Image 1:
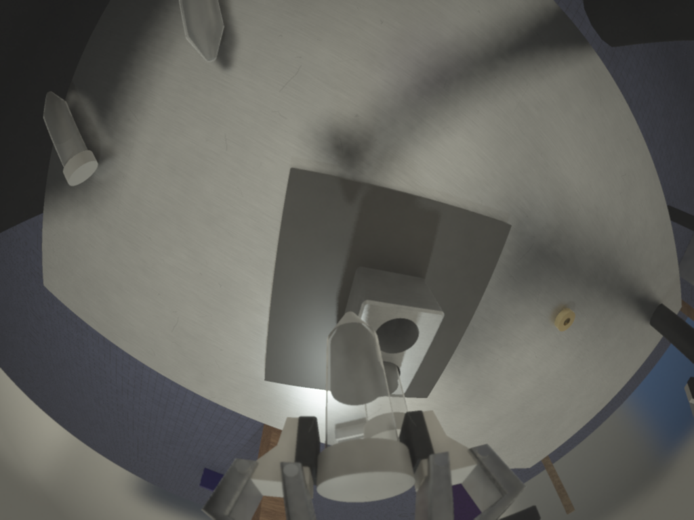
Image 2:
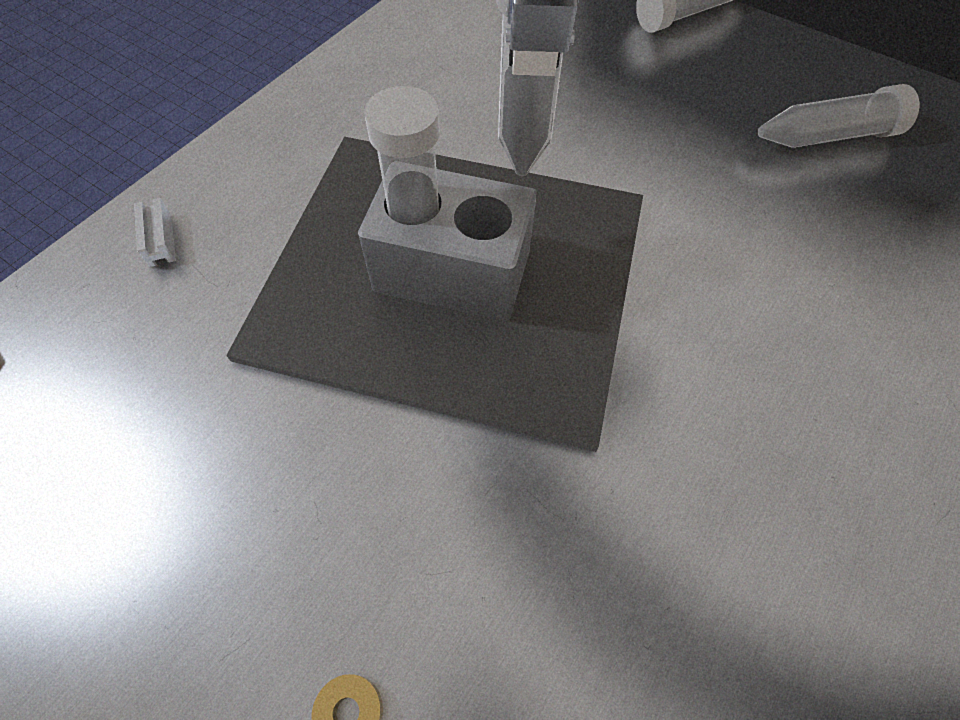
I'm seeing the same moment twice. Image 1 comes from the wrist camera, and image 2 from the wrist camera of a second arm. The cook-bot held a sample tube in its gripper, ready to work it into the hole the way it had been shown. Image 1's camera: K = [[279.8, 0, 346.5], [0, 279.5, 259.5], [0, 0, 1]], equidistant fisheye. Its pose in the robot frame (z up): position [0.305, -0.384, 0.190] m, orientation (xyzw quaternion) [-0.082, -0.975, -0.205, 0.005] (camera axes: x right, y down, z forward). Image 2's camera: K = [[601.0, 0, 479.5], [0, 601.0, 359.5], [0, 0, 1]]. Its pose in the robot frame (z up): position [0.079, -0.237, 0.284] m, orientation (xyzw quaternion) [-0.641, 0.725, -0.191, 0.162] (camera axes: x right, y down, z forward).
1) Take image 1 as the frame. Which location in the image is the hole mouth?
[396, 336]
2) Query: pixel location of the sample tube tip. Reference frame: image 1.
[350, 316]
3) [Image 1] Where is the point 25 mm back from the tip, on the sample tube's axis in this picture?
[352, 344]
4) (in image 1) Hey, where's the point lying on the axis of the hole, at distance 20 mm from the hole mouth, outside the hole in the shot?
[403, 358]
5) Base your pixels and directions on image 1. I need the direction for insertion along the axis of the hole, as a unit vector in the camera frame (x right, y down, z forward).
[-0.04, -0.40, 0.92]
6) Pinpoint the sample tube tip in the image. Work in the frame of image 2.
[521, 171]
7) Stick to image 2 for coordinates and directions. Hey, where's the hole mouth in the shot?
[483, 217]
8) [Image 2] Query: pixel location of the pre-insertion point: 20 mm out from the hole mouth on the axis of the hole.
[483, 188]
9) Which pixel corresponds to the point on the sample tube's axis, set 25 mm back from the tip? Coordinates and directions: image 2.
[525, 132]
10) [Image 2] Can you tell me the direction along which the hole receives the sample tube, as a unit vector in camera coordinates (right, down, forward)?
[-0.01, 0.49, 0.87]
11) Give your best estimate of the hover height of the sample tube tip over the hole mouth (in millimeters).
3
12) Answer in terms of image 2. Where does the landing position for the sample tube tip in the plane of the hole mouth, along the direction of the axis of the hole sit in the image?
[521, 175]
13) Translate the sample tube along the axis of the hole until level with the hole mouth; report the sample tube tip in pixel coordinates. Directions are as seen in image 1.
[349, 313]
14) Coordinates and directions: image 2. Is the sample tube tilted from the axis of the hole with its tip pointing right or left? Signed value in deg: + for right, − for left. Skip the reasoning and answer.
0
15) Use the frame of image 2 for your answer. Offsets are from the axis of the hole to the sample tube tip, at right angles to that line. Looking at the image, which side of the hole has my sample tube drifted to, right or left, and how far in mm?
Right, 18 mm
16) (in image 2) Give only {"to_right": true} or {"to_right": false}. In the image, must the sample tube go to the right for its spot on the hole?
{"to_right": false}
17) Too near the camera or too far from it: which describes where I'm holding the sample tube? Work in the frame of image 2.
Too far from it.
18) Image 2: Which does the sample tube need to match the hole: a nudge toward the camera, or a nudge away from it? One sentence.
It needs a nudge toward the camera.
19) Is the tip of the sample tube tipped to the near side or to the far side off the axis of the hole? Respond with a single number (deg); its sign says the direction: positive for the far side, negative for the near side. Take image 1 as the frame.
0
